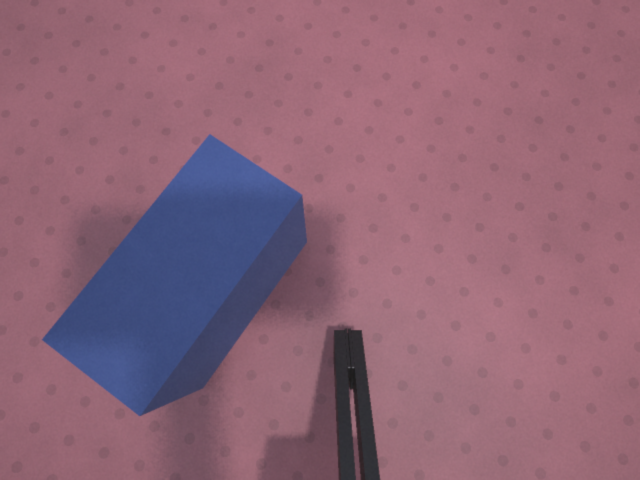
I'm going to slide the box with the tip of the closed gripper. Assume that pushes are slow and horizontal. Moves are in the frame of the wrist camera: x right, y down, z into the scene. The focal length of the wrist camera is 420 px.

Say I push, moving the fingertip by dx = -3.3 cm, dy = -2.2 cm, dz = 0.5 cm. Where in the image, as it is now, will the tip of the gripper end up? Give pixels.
(251, 271)

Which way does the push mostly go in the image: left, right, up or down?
left

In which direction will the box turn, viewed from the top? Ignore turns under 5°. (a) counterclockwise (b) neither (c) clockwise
a
